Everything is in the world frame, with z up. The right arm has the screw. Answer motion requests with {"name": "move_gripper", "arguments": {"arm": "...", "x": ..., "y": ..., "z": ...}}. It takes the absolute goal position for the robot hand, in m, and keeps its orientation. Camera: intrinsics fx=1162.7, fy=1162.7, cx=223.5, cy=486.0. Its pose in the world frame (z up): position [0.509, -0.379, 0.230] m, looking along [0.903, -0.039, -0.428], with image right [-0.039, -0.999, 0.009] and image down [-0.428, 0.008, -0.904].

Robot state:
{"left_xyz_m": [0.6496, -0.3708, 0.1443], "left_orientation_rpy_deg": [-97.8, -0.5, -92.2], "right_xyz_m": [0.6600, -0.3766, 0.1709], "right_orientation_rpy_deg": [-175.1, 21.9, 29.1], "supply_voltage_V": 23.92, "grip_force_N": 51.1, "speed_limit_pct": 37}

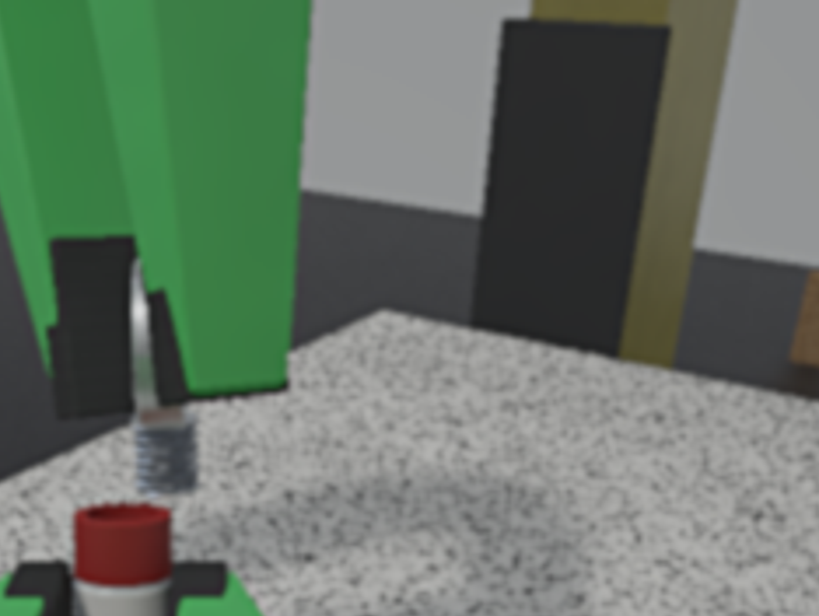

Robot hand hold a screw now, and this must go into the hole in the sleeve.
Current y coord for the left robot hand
-0.3708
